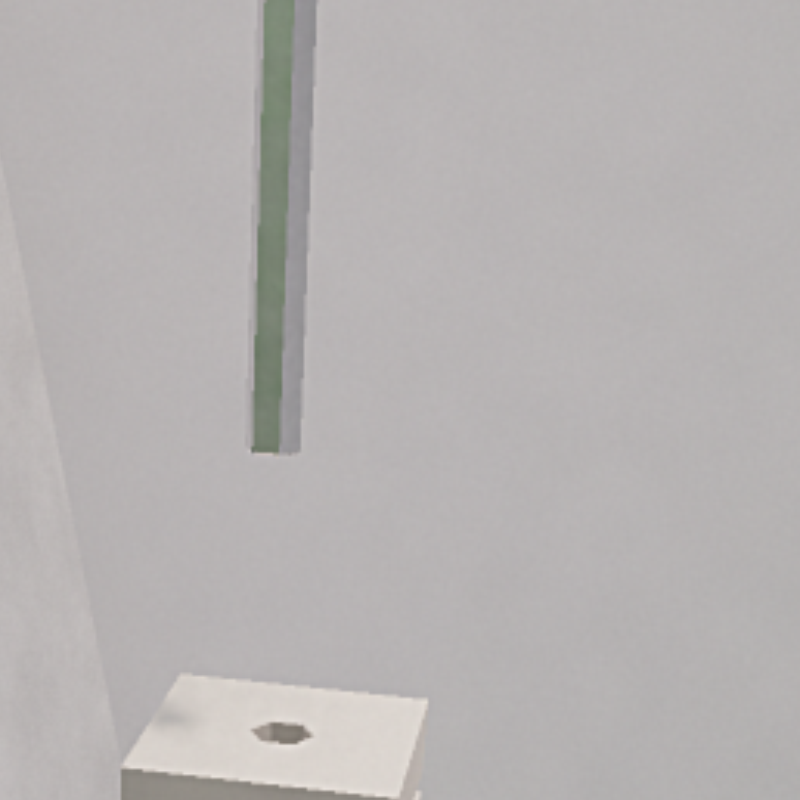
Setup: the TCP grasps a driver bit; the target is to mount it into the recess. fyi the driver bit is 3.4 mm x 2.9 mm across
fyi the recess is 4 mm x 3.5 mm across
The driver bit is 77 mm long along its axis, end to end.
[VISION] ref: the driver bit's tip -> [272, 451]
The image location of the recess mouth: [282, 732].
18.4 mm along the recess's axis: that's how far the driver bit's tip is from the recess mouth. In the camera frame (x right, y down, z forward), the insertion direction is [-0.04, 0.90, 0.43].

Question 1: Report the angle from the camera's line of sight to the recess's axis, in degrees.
67

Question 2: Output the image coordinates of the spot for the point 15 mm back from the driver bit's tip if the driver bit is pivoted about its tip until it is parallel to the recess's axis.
[283, 186]

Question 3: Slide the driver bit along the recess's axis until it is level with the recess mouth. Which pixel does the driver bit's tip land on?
[260, 739]

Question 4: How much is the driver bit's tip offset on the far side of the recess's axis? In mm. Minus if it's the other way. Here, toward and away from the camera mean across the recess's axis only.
-1

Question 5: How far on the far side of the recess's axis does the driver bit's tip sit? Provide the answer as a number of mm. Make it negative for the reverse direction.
-1

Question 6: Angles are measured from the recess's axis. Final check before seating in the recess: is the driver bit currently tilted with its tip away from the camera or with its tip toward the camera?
It is tilted with its tip 3° toward the camera.

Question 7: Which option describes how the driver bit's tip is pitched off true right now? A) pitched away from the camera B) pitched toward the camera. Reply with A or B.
B

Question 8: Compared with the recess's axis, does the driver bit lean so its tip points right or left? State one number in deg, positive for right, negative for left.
1

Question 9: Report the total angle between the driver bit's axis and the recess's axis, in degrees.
3
